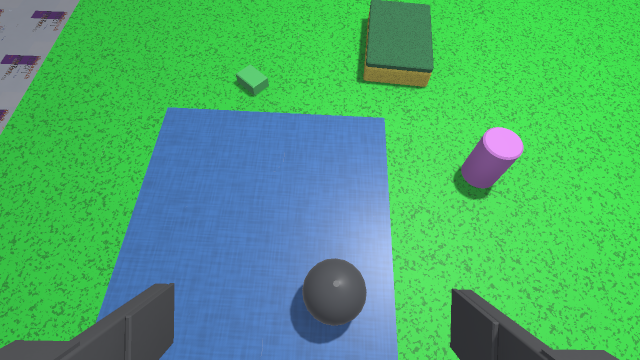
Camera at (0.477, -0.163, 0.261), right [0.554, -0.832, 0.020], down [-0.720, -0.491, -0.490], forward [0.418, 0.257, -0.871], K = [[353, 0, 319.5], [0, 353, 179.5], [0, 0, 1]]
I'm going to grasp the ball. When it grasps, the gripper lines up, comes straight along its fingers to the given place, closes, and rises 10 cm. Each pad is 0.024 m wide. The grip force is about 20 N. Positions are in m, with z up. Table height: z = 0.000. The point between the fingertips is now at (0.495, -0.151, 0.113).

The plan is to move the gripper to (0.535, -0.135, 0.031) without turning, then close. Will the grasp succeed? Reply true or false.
true
